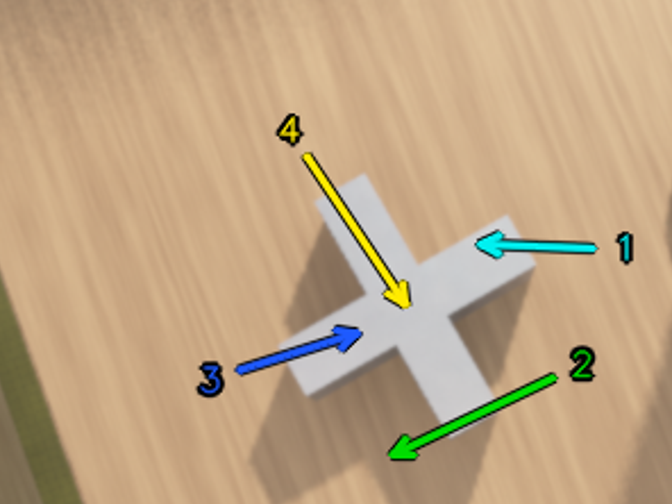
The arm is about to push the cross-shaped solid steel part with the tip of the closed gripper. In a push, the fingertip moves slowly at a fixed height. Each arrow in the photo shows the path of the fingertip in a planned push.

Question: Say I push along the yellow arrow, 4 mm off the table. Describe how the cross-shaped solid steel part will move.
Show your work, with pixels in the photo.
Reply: The push goes from (307, 156) to (405, 303).
In the photo, it goes mostly down.
The center of mass is at (408, 311).
The push's line passes through the center of mass.
Pushing down, through the center of mass, slides it with almost no turn.
Answer: It slides along with almost no turn.
